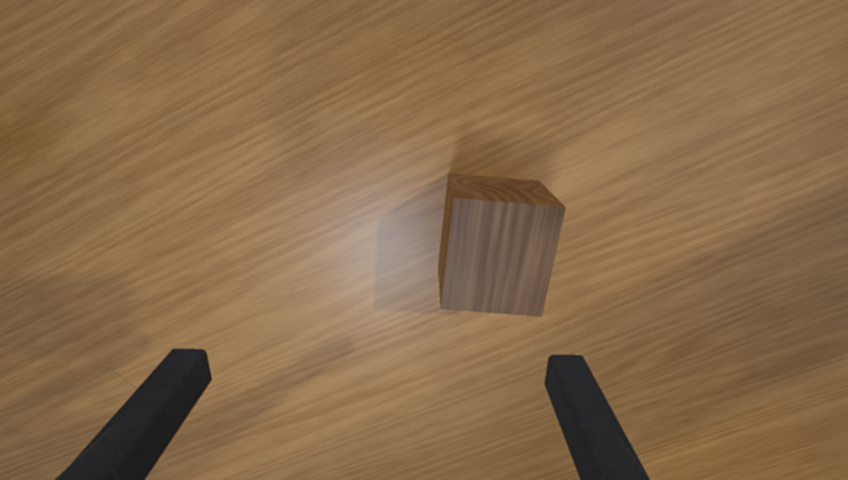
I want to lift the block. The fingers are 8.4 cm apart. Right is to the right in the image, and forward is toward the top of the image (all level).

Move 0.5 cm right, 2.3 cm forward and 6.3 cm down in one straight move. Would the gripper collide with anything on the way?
Yes

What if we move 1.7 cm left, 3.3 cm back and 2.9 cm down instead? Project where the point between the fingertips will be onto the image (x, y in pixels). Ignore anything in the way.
(340, 391)

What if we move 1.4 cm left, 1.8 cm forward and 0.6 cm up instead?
(309, 319)

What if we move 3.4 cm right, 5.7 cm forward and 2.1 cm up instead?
(568, 153)

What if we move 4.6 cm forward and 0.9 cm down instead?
(374, 177)

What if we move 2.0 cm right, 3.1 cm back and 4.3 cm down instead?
(447, 358)

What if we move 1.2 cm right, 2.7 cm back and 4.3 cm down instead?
(424, 353)

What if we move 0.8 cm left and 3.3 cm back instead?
(355, 464)

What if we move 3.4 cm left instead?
(242, 367)
